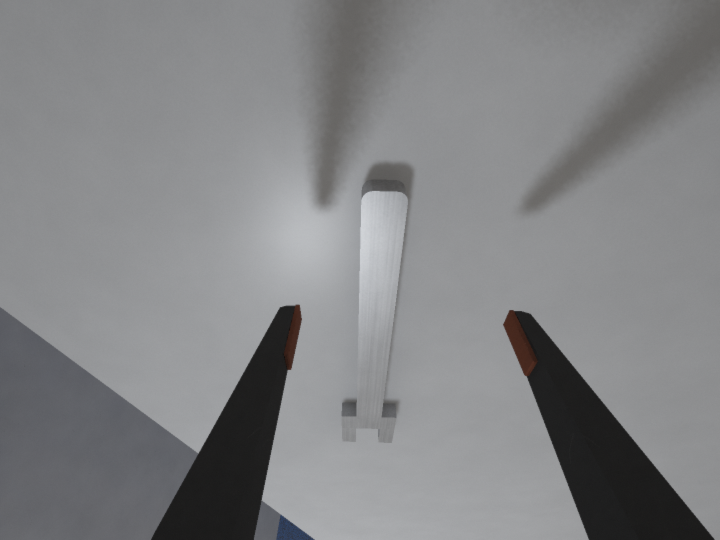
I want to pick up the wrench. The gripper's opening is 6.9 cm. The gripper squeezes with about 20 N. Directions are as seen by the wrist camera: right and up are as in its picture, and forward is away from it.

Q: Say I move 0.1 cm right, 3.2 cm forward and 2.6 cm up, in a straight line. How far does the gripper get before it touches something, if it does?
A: About 3.6 cm

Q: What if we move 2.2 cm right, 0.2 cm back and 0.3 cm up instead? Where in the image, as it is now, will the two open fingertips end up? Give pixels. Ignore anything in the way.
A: (366, 302) and (575, 308)

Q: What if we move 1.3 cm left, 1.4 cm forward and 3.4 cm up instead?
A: (273, 216) and (454, 220)
